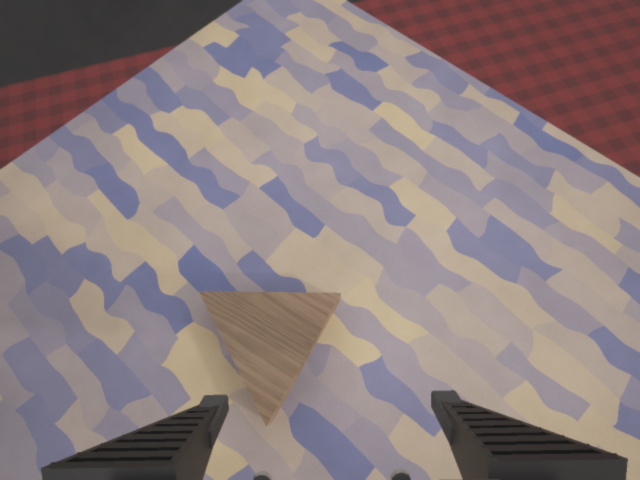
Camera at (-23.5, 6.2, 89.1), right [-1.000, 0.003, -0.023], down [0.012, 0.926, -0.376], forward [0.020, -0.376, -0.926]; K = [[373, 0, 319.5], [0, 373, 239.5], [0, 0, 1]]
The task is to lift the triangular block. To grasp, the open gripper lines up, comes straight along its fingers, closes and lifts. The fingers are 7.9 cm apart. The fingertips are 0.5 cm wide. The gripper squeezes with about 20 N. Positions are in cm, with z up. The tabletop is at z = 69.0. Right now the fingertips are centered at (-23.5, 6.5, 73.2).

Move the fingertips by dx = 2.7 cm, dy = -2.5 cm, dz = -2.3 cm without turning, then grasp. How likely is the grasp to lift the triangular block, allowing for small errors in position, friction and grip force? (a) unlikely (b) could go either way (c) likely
a
